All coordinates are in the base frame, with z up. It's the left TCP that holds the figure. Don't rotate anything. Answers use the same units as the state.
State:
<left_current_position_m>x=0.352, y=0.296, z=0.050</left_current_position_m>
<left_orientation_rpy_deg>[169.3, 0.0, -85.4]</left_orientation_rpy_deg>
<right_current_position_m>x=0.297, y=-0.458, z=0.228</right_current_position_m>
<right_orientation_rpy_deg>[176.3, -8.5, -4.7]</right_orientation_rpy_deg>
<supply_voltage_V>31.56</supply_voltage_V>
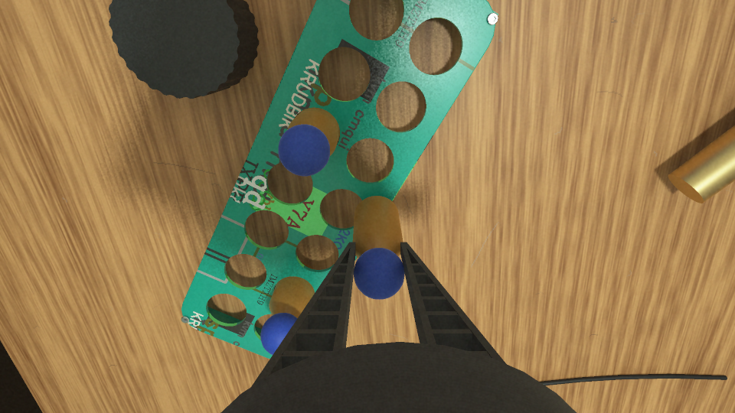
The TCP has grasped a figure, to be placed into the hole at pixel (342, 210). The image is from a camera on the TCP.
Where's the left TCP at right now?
x=0.352, y=0.296, z=0.050

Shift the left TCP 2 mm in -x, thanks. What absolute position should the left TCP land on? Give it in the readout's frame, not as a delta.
x=0.350, y=0.296, z=0.050
